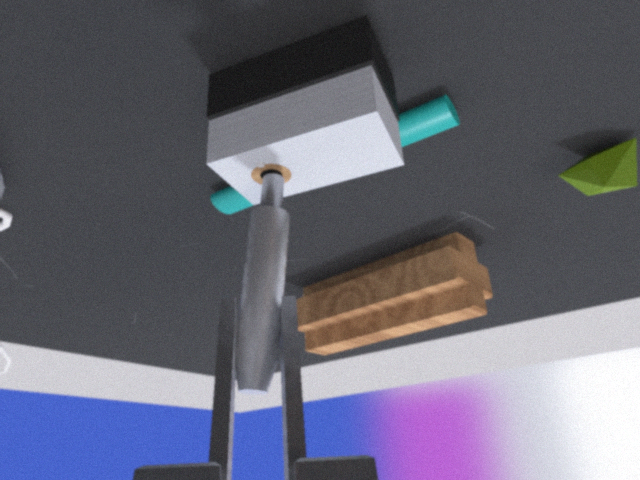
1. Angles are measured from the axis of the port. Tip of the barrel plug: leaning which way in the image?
Right
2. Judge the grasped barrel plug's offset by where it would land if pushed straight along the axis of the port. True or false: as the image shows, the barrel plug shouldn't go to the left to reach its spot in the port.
False
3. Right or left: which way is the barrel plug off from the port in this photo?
It's off to the right.
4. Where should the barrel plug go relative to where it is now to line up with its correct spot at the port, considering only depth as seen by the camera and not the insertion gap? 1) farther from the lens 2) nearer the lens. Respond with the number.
1
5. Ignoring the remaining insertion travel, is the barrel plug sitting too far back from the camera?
No.
